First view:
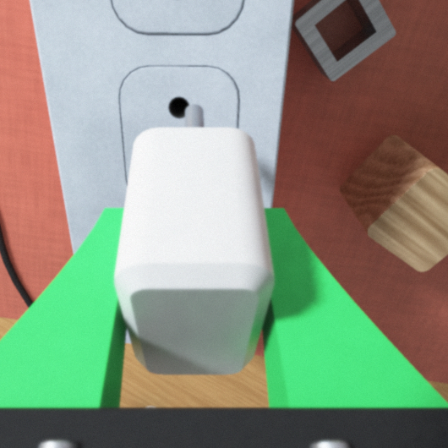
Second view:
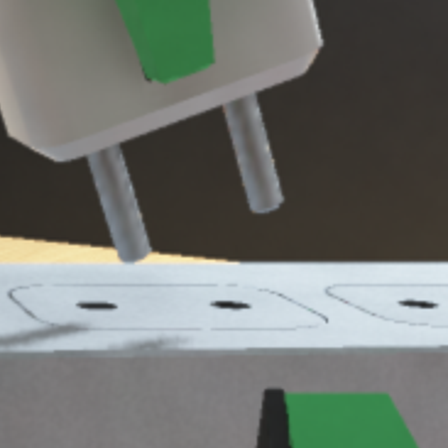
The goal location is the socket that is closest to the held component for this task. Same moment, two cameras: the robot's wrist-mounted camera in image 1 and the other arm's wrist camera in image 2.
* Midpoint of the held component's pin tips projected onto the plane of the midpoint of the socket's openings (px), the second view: [197, 311]
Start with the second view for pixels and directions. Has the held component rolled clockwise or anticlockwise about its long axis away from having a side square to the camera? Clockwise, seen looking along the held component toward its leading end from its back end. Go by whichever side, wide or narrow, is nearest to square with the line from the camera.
Anticlockwise
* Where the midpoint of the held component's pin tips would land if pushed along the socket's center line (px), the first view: [195, 131]
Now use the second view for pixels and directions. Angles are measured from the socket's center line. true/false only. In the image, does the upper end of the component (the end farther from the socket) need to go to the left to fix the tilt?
false
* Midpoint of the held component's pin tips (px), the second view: [202, 233]
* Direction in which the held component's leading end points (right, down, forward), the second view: [0.30, 0.87, 0.39]
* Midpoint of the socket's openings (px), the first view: [179, 142]
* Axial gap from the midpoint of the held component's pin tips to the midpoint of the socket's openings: 10.5 mm
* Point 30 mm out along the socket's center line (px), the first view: [170, 185]
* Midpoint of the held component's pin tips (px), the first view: [194, 142]
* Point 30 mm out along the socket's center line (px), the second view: [177, 77]
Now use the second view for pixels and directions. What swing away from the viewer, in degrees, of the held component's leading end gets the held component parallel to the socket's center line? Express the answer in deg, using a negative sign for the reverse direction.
-9
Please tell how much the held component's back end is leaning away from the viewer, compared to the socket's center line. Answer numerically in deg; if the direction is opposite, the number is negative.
-9
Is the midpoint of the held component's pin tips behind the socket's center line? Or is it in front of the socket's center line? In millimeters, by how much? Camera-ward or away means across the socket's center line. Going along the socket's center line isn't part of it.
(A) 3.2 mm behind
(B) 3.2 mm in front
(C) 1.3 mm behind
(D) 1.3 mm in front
B
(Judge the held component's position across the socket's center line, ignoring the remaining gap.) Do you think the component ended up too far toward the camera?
Yes
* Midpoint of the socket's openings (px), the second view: [164, 305]
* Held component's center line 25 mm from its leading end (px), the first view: [194, 217]
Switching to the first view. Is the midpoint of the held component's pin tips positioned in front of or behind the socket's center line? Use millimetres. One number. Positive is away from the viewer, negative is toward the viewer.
-3.9
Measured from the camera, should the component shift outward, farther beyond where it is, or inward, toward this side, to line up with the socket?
Outward
